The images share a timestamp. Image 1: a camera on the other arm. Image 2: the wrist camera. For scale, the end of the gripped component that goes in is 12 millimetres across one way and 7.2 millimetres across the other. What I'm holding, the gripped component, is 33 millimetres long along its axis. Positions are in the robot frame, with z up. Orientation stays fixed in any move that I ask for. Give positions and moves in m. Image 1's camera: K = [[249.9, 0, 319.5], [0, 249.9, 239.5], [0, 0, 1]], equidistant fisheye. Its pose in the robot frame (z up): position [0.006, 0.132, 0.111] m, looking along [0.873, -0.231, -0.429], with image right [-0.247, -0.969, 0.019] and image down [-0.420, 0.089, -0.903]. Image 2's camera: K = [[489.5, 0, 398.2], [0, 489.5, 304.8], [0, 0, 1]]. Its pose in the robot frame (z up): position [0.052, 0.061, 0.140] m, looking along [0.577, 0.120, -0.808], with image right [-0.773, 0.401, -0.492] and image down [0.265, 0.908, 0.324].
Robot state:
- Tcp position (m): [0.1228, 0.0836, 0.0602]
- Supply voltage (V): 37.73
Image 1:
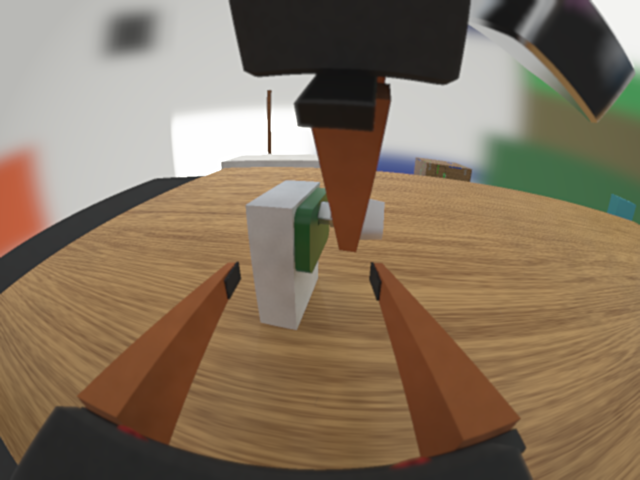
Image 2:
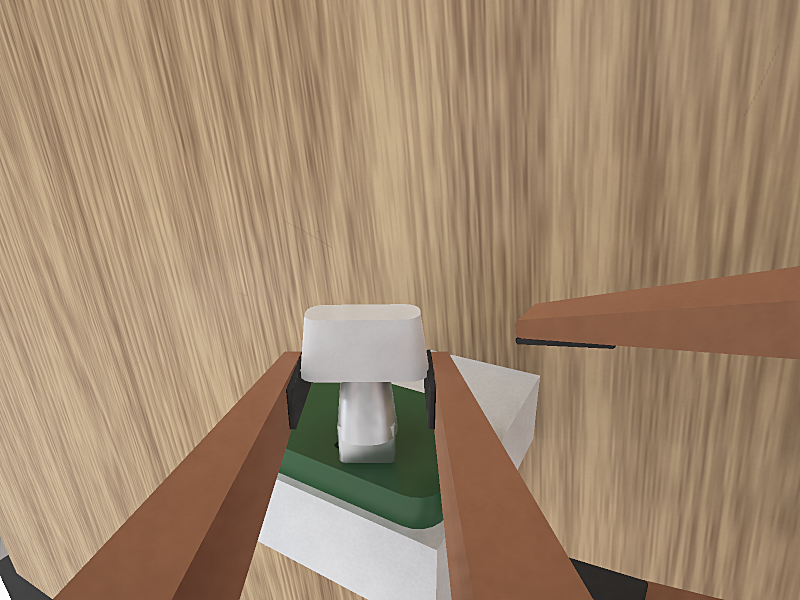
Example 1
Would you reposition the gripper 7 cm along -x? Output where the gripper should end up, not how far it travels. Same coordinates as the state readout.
[0.0528, 0.0836, 0.0602]
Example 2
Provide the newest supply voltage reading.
37.73 V
